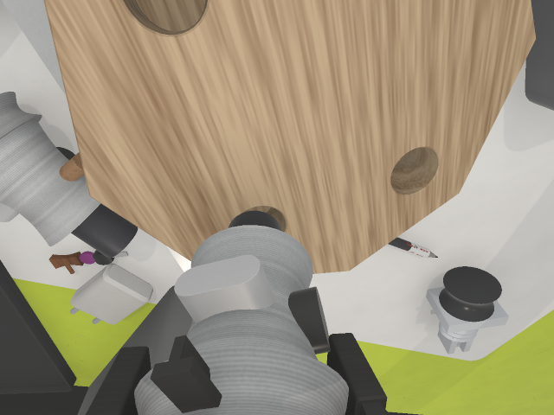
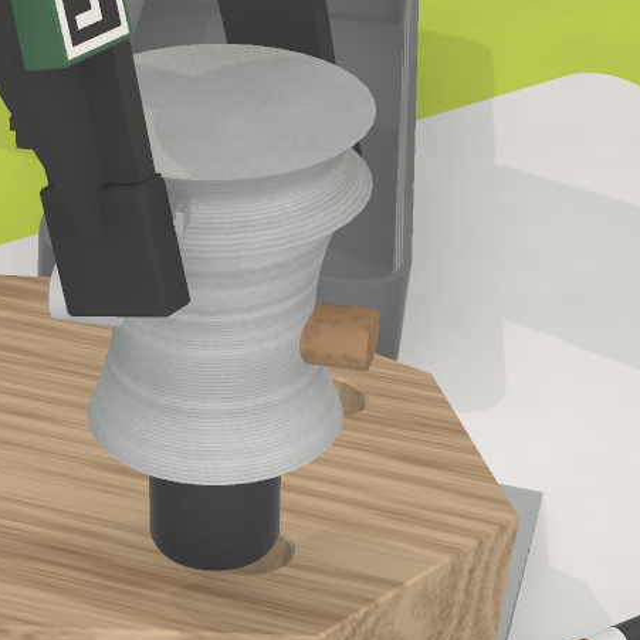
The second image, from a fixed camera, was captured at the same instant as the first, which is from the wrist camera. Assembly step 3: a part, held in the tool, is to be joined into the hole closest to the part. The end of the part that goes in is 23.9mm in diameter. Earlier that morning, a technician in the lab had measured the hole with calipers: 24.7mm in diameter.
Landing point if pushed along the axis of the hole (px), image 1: [253, 228]
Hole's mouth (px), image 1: [260, 229]
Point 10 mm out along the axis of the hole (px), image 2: [232, 493]
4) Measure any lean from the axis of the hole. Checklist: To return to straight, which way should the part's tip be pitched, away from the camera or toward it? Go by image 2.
The tip should be pitched 10° toward the camera.
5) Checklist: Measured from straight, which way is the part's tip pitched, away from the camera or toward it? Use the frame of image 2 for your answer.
The tip is pitched 10° away from the camera.
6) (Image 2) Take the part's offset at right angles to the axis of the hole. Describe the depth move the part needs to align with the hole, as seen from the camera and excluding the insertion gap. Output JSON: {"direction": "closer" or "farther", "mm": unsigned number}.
{"direction": "farther", "mm": 2.2}
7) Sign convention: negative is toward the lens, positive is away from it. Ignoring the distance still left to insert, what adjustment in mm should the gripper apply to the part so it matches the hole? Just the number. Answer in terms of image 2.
2.2
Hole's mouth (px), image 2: [226, 541]
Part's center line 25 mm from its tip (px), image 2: [214, 420]
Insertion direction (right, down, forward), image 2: [-0.08, 0.91, 0.40]
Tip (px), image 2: [214, 533]
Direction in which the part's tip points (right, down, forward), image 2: [0.05, 0.84, 0.54]
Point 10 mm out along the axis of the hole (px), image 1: [264, 243]
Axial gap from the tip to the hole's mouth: 2.4 mm
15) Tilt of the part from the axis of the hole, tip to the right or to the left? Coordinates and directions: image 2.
Right
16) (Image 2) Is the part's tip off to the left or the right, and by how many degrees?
The right, 6°
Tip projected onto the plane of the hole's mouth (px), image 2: [213, 545]
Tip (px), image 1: [254, 231]
